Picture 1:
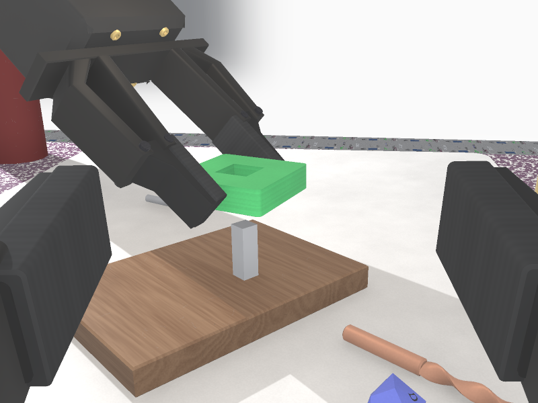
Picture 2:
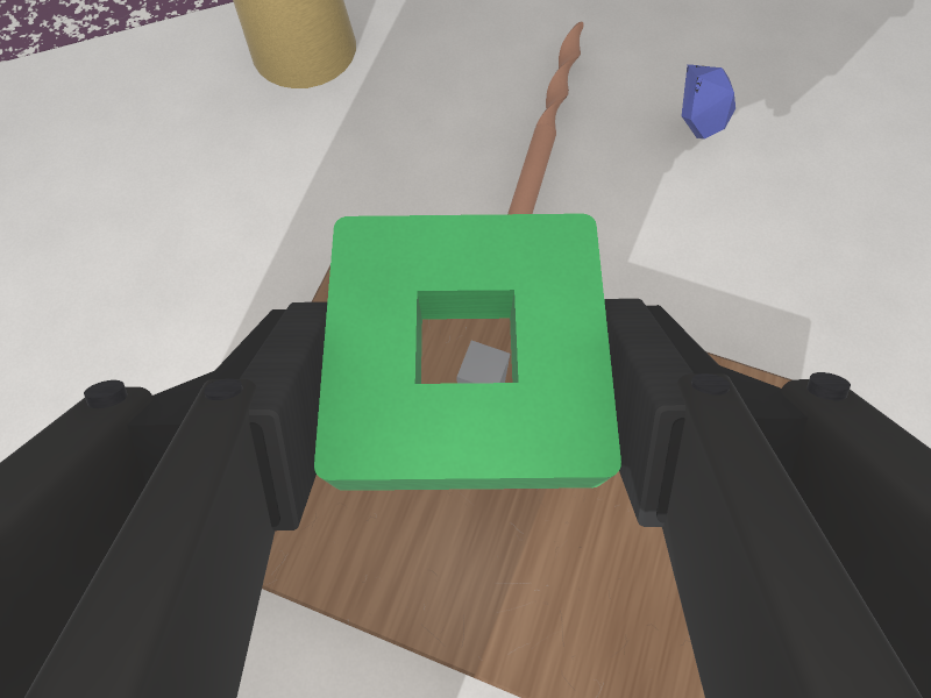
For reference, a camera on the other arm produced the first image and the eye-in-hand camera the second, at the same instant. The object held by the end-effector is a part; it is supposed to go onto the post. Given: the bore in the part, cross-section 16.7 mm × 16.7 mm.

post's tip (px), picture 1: (244, 224)
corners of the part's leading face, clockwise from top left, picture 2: (347, 250), (583, 247), (605, 488), (330, 490)
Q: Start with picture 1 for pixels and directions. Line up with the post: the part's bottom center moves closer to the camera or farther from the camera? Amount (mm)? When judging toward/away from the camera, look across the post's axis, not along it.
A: 4.9 mm closer
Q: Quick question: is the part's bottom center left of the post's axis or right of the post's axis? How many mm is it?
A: 1.1 mm left
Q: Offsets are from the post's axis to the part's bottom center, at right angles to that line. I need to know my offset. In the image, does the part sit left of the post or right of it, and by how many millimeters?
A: Left of it, 1.1 mm
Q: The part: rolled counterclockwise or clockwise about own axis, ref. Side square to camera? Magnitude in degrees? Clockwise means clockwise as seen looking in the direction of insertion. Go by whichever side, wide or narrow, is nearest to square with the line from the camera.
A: 32 degrees clockwise
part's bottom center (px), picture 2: (466, 360)
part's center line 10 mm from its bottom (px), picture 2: (466, 339)
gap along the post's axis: 12.9 mm
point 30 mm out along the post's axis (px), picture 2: (488, 302)
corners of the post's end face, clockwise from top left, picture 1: (231, 224), (245, 219), (257, 224), (242, 228)
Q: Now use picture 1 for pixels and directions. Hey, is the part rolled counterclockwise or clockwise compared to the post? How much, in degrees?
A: 21 degrees counterclockwise
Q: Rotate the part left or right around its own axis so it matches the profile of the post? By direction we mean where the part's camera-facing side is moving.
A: left
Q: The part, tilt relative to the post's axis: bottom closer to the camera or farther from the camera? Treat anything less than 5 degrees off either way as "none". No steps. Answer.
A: none
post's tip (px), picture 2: (483, 365)
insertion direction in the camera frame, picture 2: [0.01, 0.36, 0.93]
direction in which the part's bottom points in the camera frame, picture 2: [0.01, 0.36, 0.93]
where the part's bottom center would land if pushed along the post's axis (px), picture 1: (241, 220)
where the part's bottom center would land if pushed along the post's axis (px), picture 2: (466, 381)
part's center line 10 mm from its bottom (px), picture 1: (240, 174)
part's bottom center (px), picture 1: (240, 194)
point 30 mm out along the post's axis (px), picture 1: (242, 161)
